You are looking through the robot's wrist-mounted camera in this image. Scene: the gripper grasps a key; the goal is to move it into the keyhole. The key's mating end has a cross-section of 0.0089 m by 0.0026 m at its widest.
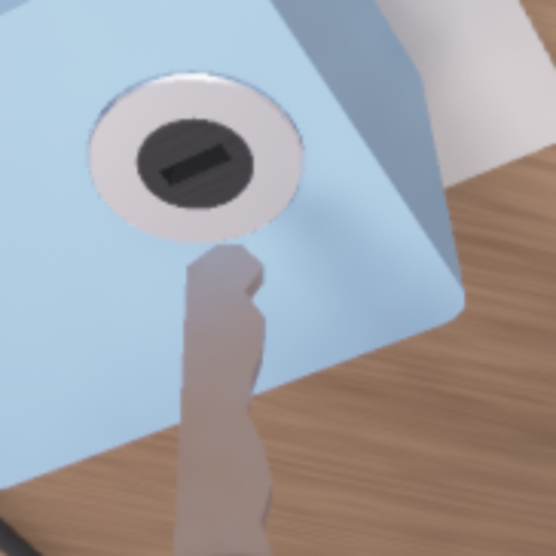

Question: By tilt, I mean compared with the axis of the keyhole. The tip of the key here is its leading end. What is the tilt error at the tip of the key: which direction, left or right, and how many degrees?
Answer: Left, 2.5°
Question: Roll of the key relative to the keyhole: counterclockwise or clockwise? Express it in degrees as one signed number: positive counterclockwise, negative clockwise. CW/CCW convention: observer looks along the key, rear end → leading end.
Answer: -29.9
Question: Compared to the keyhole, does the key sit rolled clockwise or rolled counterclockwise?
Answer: Clockwise
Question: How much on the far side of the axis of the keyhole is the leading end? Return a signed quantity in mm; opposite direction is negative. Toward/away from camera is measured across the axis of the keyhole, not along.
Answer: -5.0
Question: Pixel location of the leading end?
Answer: [228, 252]
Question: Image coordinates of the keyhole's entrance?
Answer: [195, 165]
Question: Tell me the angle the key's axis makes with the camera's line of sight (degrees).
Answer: 46.4
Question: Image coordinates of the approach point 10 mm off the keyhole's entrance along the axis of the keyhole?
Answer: [189, 222]
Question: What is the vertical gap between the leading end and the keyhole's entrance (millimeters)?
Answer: 19.3
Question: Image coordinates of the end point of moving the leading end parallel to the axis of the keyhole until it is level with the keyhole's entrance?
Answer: [235, 136]
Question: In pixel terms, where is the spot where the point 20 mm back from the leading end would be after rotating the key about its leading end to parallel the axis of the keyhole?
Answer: [219, 416]
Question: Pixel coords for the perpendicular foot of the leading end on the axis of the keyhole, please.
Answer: [183, 283]
